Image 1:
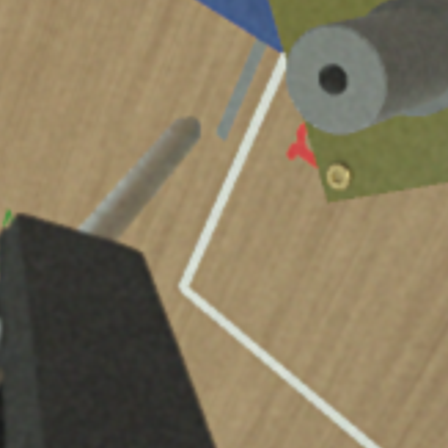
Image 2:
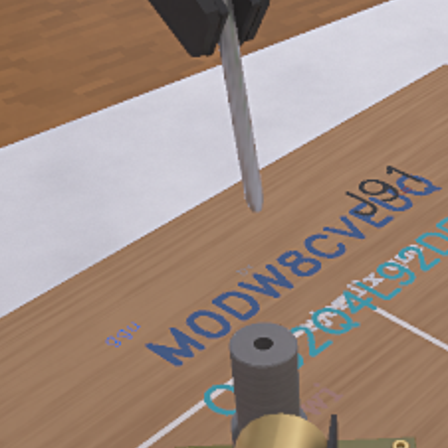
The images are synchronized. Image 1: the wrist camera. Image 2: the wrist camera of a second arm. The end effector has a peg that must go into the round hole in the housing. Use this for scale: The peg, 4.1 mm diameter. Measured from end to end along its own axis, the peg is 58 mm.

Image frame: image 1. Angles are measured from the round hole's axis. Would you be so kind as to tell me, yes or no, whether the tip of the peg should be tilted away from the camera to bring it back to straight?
No
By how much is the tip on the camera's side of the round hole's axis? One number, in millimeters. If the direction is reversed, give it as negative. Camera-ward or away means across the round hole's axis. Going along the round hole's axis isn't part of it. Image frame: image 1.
-0.7
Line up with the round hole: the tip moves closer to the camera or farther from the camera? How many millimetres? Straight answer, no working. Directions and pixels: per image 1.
0.7 mm closer
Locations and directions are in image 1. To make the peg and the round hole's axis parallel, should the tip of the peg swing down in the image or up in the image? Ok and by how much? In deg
18 degrees down
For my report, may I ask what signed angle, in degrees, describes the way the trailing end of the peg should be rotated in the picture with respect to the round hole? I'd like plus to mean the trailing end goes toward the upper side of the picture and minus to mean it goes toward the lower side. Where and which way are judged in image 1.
+18°
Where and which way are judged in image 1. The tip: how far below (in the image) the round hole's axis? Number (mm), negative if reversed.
0.3
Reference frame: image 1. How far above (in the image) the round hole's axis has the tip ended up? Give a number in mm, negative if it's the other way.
-0.3
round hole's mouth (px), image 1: x=333, y=79
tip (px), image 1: x=192, y=124
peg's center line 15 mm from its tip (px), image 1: x=145, y=179
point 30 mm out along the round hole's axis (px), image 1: x=231, y=110
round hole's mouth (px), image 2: x=263, y=343
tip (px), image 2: x=256, y=211
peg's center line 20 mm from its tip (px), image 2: x=240, y=116
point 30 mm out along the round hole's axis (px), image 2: x=255, y=244
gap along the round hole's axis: 38.5 mm
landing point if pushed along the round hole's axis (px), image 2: x=266, y=342
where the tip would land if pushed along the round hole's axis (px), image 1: x=329, y=82
